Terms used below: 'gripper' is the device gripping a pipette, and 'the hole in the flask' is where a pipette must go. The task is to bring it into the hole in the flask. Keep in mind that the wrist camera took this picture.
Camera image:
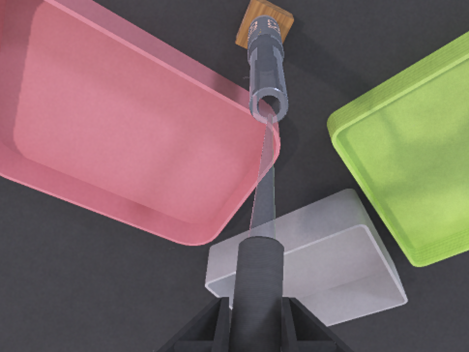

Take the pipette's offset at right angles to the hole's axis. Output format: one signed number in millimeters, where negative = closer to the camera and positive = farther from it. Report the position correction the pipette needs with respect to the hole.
2
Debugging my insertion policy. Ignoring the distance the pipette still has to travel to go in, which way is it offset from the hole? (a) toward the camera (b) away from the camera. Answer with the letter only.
a
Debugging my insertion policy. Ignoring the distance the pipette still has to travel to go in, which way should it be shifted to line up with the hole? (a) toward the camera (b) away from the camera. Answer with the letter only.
b
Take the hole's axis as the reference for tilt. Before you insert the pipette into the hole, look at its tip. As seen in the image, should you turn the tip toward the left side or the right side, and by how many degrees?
The left side, 5.7 degrees
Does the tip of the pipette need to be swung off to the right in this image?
No.
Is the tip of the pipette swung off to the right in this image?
Yes.
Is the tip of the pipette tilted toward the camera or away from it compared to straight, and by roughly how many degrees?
Toward the camera, 19.2°
